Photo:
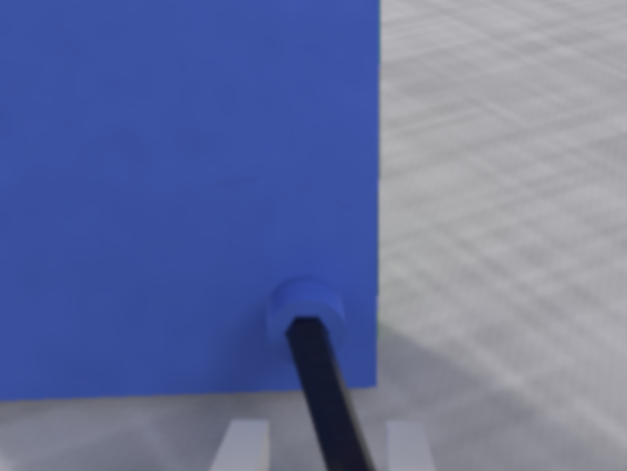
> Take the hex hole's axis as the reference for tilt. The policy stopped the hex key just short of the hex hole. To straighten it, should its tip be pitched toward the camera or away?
Its tip should be pitched away from the camera.
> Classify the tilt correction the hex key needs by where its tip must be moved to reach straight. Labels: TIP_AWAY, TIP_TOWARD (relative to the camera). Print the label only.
TIP_AWAY
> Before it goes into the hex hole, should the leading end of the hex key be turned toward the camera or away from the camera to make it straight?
away
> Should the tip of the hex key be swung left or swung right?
It should be swung right.
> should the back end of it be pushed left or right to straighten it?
left
